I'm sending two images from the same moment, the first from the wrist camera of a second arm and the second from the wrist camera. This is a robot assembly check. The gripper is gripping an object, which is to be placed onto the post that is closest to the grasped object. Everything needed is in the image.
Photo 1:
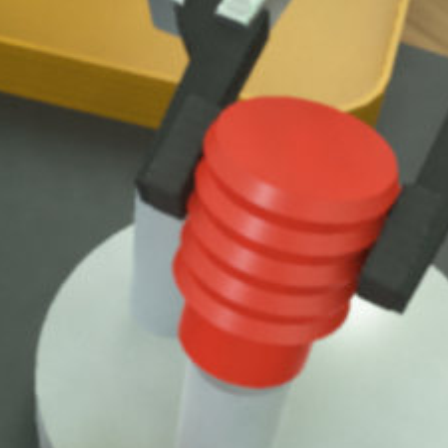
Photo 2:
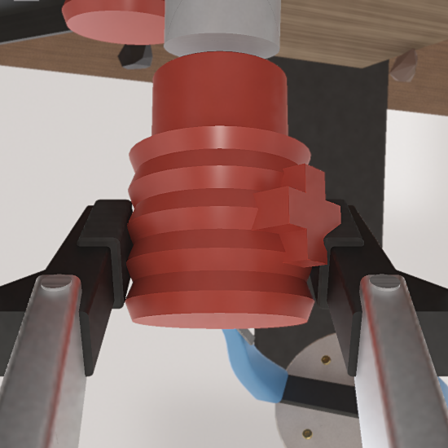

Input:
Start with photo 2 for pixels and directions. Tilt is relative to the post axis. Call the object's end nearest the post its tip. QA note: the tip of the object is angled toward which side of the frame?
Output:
Left

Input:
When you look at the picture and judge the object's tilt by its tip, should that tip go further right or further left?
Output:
The tip should go further right.

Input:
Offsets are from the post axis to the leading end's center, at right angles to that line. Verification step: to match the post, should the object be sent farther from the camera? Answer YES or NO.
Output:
NO

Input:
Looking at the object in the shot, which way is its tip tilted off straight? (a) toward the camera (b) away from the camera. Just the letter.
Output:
b
